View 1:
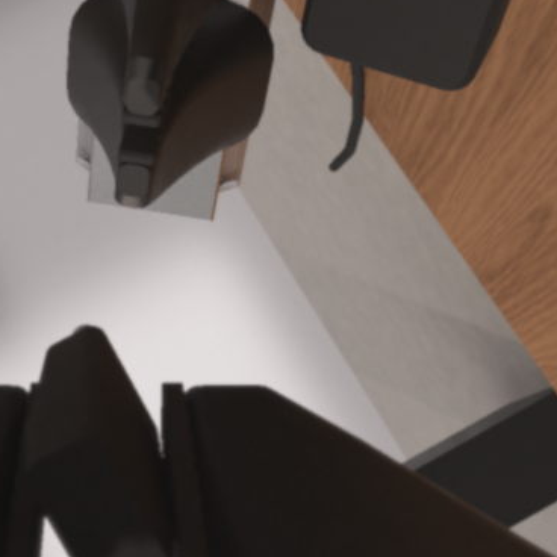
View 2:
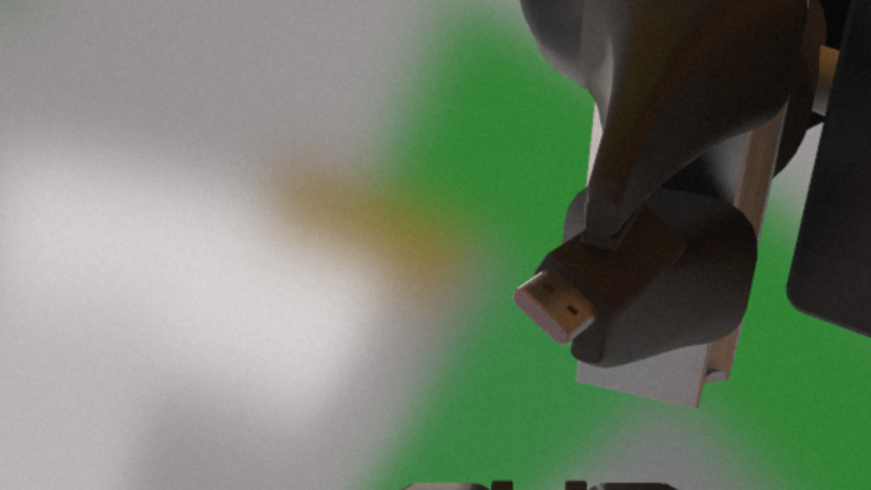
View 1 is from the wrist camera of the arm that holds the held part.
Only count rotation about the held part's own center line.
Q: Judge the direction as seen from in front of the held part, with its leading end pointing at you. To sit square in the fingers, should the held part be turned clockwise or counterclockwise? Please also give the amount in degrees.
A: 28.3 degrees counterclockwise
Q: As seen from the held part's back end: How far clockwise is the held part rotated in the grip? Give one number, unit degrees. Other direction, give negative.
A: -28.3
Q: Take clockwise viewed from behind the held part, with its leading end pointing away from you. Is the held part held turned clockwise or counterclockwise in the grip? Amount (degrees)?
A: 28.3 degrees counterclockwise
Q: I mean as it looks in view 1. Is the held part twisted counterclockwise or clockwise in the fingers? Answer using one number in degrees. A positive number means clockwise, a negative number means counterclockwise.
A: -28.3
